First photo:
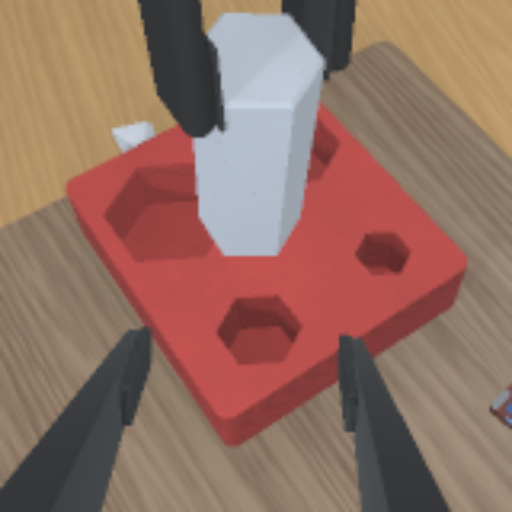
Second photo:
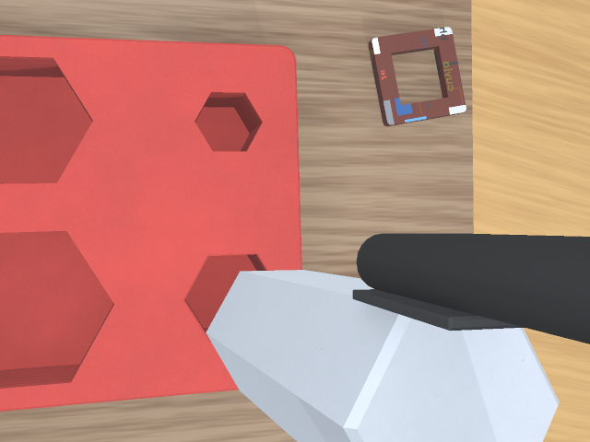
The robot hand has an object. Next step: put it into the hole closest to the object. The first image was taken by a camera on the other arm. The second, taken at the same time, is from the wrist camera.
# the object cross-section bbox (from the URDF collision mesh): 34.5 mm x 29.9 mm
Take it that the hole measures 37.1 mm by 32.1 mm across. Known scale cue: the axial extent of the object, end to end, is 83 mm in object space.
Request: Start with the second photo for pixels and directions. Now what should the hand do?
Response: Tilt the object's rear end 7 degrees left, pivoting on its tip. Shift the object 1.3 mm right and 1.1 mm down in the image. Then slide it straight in.
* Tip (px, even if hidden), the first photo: [249, 219]
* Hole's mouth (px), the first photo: [259, 328]
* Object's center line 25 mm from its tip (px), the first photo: [251, 180]
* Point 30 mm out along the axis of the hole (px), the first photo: [255, 293]
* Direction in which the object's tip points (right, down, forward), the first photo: [-0.07, 0.41, 0.91]
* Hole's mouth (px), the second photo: [234, 297]
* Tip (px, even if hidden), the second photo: [271, 328]
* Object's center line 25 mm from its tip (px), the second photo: [306, 344]
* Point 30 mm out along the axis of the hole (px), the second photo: [246, 307]
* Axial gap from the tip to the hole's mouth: 79.3 mm
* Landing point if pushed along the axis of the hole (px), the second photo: [230, 294]
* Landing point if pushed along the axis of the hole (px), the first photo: [259, 324]

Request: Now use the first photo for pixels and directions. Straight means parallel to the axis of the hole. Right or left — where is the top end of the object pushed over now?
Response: It is pushed over to the right.

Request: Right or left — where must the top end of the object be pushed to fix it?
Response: It must be pushed to the left.
